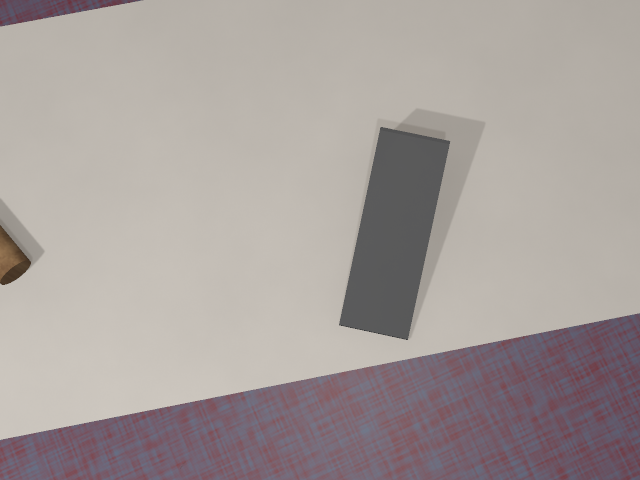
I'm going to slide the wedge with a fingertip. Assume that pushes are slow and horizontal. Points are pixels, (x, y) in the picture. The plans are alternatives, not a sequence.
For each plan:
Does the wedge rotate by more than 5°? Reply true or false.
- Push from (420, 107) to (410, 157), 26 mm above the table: false
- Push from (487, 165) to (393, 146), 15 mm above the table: true
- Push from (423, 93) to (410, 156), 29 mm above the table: false
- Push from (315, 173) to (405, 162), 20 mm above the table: true
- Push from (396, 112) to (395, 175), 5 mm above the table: false
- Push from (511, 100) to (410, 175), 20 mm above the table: true
